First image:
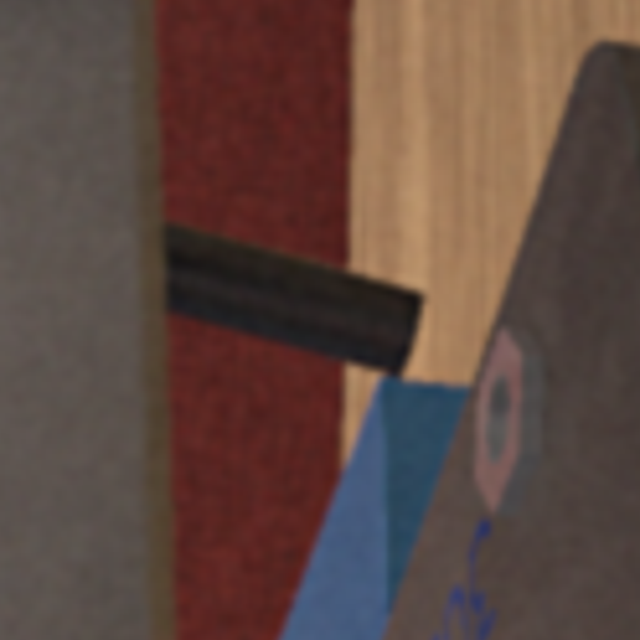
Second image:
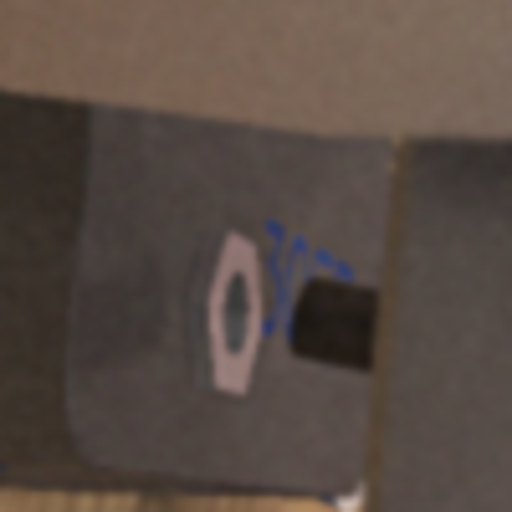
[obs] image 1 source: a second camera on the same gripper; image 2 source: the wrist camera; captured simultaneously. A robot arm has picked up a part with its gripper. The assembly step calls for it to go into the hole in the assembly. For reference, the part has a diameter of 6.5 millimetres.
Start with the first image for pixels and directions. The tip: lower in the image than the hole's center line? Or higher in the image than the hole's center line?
Higher
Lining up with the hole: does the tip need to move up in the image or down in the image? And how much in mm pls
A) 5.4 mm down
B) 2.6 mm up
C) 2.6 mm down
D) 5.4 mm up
A
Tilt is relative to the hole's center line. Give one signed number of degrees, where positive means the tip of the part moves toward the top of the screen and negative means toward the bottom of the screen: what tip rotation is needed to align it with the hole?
10
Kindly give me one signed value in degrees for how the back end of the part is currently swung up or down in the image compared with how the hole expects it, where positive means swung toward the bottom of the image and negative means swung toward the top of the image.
-10°
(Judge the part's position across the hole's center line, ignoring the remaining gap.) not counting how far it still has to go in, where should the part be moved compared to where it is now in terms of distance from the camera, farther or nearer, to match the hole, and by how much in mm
farther, 4.4 mm
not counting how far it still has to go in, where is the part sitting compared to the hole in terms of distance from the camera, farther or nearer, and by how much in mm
nearer, 4.4 mm
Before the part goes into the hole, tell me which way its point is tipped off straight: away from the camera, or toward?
Toward
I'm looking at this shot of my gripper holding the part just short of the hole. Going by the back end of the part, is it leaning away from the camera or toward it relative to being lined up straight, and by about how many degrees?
Away from the camera, 5°
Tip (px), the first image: [412, 335]
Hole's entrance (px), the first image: [497, 418]
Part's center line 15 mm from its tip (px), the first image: [208, 278]
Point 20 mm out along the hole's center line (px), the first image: [230, 393]
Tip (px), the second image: [307, 316]
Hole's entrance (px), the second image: [236, 314]
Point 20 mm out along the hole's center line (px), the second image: [481, 319]
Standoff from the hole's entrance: 7.9 mm
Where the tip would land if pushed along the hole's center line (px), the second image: [208, 315]
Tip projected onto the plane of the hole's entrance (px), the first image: [519, 347]
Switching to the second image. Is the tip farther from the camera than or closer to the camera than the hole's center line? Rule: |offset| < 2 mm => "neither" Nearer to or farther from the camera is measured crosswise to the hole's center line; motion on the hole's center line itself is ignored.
Closer
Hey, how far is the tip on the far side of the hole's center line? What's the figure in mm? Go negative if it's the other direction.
-6.9
